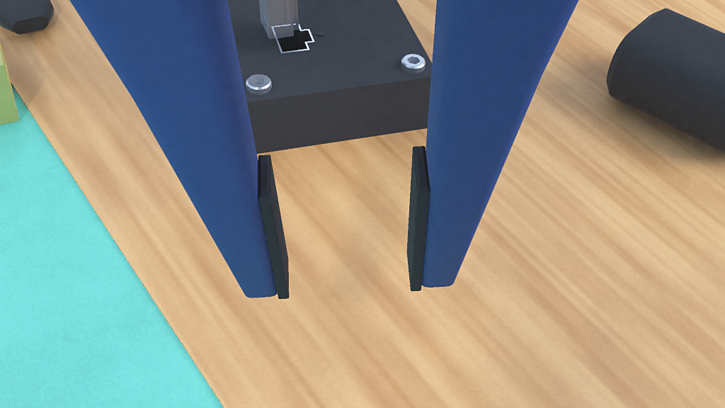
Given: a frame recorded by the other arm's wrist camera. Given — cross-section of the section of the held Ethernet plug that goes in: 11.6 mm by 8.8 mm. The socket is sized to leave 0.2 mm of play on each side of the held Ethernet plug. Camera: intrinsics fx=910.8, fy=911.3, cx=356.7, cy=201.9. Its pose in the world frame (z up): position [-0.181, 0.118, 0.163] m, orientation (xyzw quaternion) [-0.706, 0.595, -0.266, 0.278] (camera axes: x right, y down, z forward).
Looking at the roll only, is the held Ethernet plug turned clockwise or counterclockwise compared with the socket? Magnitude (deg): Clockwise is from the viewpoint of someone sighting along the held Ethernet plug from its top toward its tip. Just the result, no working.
0 degrees
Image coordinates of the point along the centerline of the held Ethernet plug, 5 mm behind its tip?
(275, 12)
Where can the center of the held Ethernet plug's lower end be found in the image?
(277, 29)
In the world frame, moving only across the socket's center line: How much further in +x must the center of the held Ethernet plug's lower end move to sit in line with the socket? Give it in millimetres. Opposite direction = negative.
+1.5
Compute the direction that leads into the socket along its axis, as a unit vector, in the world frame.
[0.00, 0.00, -1.00]
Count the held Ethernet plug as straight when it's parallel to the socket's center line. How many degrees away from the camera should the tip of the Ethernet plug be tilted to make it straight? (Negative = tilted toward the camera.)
9°
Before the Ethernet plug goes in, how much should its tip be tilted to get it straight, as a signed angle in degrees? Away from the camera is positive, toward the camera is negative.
+9°
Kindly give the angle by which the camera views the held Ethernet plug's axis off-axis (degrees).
65
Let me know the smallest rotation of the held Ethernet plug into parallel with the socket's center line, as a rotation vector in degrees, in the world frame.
[5, -8, 0]
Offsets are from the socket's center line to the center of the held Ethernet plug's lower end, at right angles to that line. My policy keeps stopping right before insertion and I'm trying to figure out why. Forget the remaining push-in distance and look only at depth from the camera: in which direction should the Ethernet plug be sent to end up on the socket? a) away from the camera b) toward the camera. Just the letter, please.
a
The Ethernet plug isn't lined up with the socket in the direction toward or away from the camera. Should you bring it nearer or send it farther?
Farther
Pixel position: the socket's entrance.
(290, 38)
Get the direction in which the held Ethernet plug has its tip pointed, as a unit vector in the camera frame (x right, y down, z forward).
[0.01, 0.81, 0.59]
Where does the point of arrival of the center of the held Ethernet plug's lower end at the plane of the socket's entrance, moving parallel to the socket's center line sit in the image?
(277, 39)
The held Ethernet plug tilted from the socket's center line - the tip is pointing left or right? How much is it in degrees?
3 degrees right
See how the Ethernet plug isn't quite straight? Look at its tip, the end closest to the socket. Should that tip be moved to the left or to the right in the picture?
Left
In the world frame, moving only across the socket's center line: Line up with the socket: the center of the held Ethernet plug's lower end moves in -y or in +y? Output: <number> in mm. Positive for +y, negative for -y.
-3.3
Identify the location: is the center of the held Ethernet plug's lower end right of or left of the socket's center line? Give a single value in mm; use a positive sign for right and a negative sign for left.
-3.5
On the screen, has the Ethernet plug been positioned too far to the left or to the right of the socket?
It has been positioned too far to the left.
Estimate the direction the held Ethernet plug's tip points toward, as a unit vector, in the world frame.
[-0.14, -0.08, -0.99]
